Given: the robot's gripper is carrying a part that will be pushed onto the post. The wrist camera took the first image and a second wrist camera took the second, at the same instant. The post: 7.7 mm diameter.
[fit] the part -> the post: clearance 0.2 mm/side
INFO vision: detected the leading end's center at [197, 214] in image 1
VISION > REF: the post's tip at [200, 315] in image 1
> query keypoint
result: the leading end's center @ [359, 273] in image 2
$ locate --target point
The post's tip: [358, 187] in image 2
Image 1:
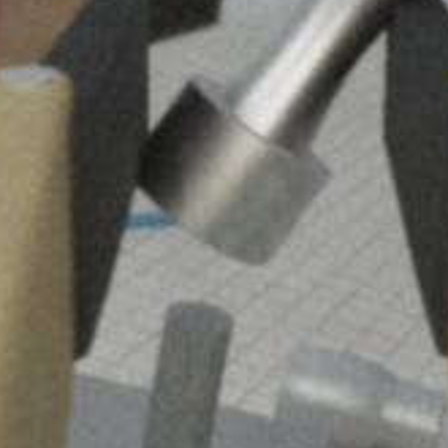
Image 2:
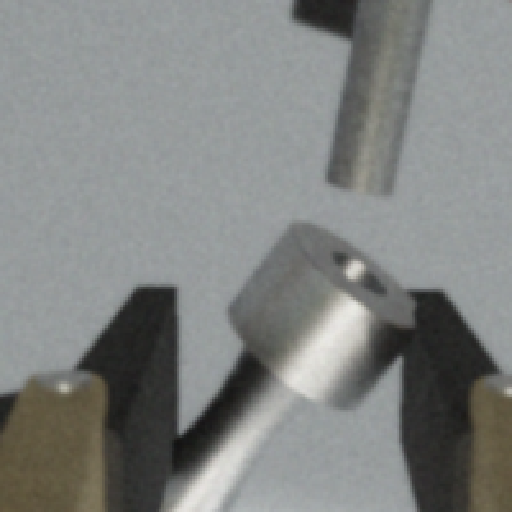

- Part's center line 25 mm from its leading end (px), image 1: [327, 34]
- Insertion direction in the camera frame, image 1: [-0.20, 0.96, 0.20]
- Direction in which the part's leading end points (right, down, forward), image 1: [-0.59, 0.81, 0.04]
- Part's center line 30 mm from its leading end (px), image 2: [210, 462]
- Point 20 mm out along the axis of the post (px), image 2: [324, 357]
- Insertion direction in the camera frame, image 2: [0.20, -0.94, -0.26]
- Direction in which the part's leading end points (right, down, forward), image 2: [0.61, -0.75, -0.27]
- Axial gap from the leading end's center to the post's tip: 10.4 mm
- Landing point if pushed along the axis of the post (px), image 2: [377, 185]
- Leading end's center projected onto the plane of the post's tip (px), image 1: [181, 299]
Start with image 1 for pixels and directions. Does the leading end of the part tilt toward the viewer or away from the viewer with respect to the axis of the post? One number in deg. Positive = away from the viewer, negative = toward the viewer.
-6
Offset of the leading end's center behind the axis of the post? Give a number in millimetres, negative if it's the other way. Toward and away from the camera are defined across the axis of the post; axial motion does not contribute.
3.6
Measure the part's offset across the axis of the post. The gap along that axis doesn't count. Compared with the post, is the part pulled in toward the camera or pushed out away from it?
Pushed out
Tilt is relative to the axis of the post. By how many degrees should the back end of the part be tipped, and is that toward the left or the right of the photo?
25°, toward the left.
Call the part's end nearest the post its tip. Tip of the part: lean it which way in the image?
Right
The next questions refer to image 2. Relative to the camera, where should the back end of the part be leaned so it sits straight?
Toward the camera
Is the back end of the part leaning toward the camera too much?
No
